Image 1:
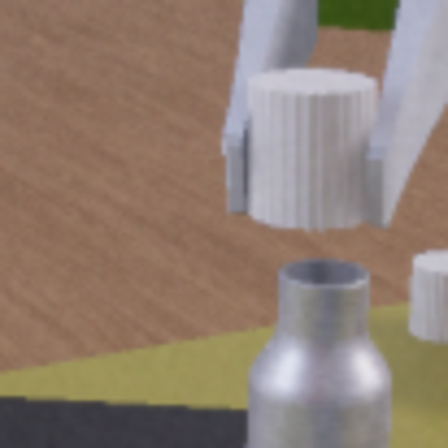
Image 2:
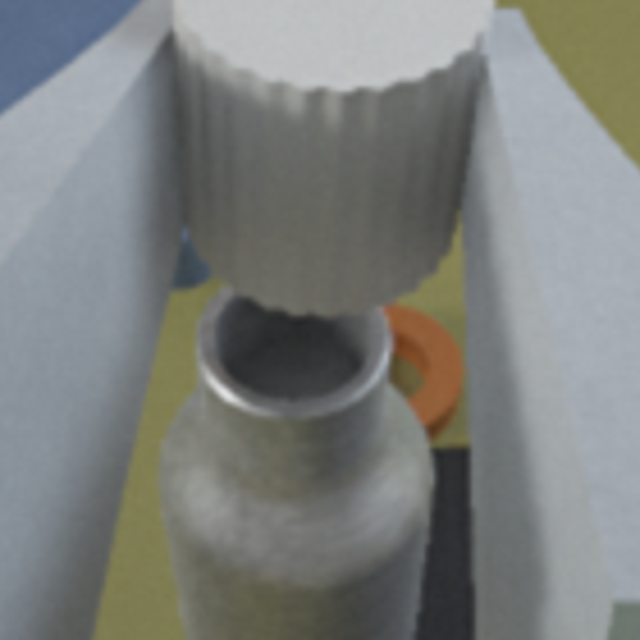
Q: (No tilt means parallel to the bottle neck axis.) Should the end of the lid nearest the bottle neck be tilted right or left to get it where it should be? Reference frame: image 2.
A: right
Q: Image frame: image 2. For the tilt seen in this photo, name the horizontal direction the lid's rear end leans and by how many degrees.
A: Right, 2°
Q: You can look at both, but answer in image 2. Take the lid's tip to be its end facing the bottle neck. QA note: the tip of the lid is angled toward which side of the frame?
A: Left
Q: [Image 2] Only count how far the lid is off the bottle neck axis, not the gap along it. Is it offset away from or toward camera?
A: Away
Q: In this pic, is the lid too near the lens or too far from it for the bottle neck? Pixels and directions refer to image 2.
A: Too far
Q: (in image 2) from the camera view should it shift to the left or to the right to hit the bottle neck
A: to the left
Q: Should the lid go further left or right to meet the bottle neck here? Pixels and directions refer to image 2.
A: left
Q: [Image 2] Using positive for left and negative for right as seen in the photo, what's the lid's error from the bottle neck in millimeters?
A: -2.3 mm
